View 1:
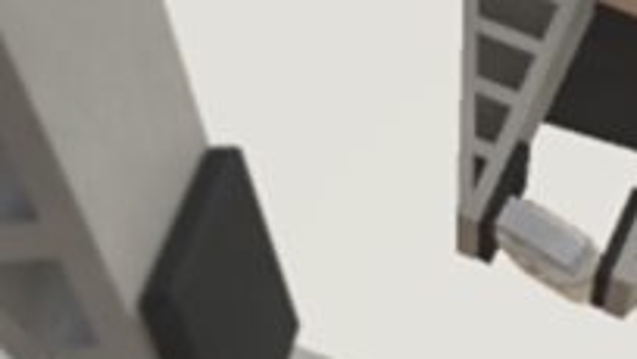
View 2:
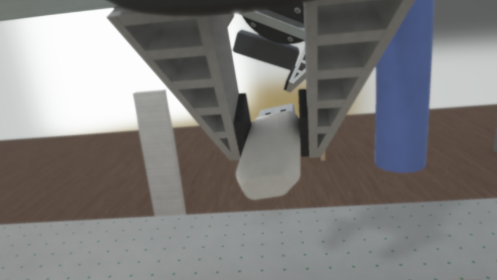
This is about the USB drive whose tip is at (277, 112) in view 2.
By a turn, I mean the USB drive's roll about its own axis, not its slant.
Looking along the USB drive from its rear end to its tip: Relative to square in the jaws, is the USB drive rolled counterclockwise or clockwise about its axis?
Counterclockwise
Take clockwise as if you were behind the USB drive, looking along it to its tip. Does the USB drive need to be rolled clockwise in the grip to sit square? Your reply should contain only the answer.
Yes
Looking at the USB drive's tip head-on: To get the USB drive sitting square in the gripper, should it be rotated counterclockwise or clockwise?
Counterclockwise
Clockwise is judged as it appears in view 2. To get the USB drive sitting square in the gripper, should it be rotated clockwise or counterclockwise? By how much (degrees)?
Clockwise, 10 deg
